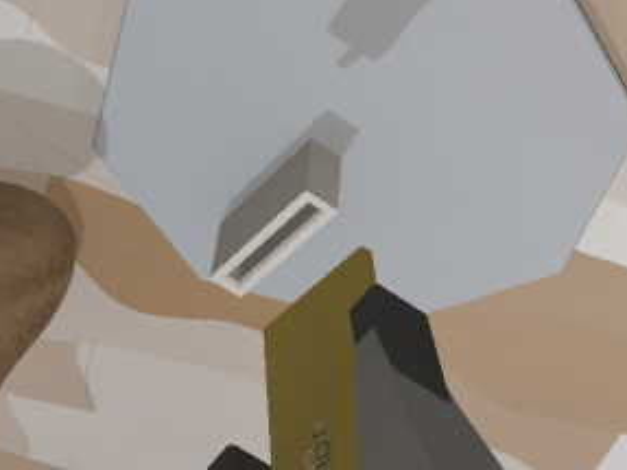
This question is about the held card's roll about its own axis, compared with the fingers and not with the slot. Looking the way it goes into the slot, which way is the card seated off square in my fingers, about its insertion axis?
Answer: Counterclockwise
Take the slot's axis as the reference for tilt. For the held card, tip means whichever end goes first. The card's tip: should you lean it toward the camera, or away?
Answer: away
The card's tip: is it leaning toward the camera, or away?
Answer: toward
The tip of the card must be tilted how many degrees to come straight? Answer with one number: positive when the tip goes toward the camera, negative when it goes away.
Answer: -6°
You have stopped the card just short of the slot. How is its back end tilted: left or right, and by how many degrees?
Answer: Right, 9°
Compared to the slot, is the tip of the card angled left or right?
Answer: Left.
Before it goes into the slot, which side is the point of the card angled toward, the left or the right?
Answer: It's angled toward the left.
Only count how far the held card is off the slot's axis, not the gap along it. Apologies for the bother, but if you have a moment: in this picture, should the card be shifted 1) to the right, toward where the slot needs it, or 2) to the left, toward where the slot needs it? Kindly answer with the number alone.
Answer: 2
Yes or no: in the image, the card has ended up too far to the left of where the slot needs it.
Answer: No
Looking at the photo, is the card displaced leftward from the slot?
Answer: No
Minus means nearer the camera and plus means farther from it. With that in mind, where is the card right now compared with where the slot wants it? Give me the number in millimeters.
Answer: -19 mm
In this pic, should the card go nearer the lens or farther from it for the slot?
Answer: Farther
